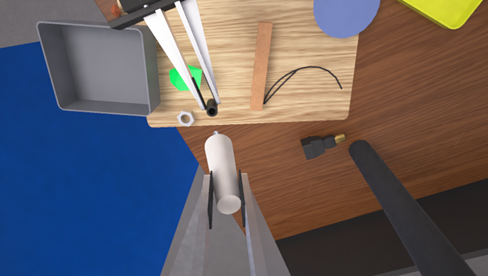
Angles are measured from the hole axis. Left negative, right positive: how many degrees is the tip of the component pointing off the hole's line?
-3°

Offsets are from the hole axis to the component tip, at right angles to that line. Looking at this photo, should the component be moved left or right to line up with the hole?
It should be moved left.

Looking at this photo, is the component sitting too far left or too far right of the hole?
It's sitting too far right.

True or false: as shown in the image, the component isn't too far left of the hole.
True

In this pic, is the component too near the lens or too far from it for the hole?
Too far

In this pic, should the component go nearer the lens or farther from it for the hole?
Nearer

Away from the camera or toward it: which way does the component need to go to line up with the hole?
toward
